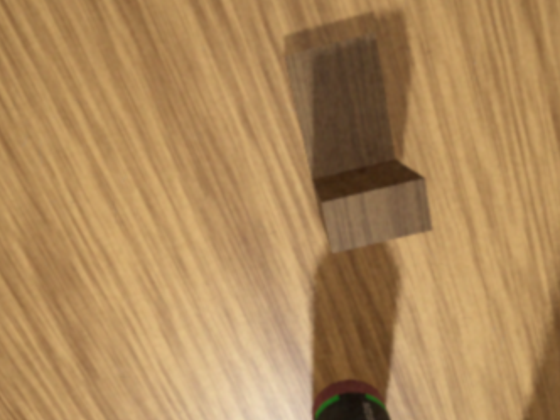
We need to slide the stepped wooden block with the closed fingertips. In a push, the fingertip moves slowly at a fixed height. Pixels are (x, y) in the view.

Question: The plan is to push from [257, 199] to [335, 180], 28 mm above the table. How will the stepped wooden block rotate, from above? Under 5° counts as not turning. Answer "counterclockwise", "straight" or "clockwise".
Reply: straight

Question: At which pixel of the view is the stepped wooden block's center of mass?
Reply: [358, 174]

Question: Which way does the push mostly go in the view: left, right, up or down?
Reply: right
